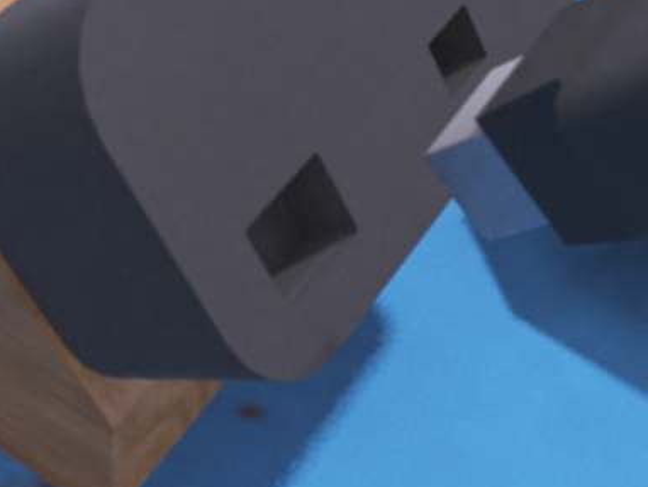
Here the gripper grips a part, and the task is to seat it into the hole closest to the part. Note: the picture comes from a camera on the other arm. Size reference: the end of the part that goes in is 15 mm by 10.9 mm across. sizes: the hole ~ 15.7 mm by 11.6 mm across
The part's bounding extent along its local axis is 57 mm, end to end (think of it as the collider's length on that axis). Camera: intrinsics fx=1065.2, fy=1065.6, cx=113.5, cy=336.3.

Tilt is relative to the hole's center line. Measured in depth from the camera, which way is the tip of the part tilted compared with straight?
Away from the camera

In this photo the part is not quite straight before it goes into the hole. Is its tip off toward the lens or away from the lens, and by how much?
Away from the lens, 8°

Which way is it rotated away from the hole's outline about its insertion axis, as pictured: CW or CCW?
CCW

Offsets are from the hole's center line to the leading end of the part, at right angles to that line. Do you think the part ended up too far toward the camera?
No

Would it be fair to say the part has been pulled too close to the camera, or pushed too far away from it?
pushed

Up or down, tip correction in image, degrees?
Up 9°

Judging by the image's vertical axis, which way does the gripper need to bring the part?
Down

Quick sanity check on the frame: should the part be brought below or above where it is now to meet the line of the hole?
Below

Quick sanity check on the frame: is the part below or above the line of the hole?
Above
